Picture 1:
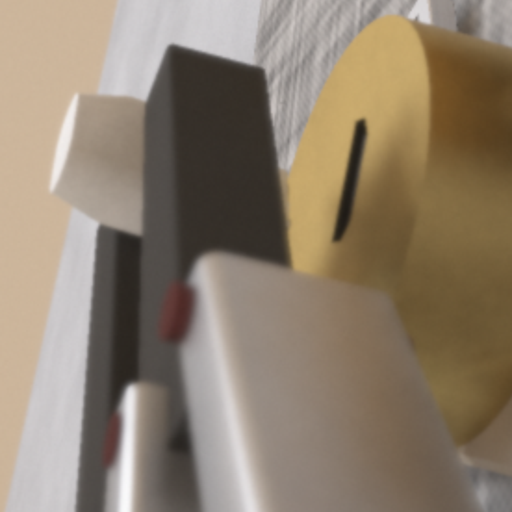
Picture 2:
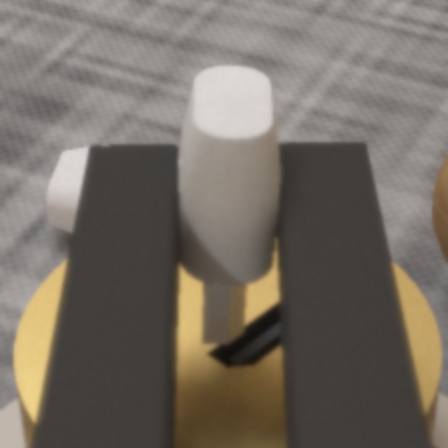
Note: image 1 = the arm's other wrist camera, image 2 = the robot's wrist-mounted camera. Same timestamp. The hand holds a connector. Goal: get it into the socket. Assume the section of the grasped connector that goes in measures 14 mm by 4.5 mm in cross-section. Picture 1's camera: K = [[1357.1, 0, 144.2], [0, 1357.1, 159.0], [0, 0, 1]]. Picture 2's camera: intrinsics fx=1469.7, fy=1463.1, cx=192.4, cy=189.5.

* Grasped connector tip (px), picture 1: (281, 211)
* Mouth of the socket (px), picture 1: (351, 179)
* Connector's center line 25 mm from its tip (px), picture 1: (75, 145)
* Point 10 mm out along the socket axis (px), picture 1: (269, 158)
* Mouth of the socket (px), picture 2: (267, 332)
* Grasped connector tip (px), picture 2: (222, 303)
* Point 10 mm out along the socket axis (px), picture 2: (268, 266)
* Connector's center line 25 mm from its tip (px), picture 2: (232, 112)
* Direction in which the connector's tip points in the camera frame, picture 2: [-0.03, 0.81, 0.58]
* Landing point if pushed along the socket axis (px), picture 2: (223, 347)
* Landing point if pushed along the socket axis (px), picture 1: (337, 225)
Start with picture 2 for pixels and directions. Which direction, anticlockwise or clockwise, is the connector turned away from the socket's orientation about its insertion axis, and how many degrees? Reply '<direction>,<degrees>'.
anticlockwise,44.2
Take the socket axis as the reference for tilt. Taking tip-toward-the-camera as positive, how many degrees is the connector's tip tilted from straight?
2.3 degrees
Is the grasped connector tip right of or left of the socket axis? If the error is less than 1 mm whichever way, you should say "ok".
Left
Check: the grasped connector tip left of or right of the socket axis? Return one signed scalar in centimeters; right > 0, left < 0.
-0.5
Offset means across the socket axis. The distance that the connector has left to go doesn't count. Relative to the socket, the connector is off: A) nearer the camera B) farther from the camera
A
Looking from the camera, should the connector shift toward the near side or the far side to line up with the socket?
Far side
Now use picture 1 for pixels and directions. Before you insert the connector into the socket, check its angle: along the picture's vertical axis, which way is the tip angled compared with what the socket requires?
Down
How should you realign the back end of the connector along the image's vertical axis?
Tilt it down
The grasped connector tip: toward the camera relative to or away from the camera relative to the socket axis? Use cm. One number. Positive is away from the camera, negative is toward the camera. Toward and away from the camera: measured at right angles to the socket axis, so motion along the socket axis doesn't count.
0.1
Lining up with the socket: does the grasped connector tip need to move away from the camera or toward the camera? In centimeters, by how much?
Toward, 0.1 cm
